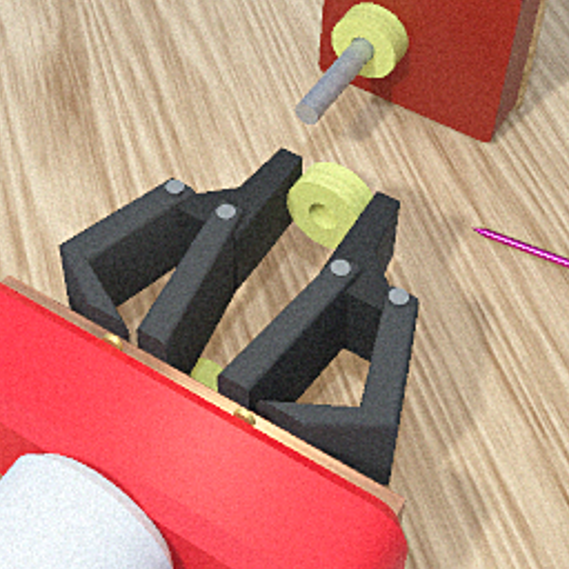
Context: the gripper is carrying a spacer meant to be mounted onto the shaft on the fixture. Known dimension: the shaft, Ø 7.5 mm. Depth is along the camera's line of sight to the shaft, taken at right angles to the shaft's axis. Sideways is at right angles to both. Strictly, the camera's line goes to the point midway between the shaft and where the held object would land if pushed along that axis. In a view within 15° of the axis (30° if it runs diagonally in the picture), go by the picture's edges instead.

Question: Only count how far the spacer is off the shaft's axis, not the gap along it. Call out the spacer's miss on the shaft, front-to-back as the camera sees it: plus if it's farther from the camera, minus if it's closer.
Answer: -11.4 mm

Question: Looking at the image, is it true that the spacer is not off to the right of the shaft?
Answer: No

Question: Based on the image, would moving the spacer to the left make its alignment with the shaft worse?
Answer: No

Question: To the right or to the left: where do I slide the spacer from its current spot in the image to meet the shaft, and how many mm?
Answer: To the left, 20.7 mm
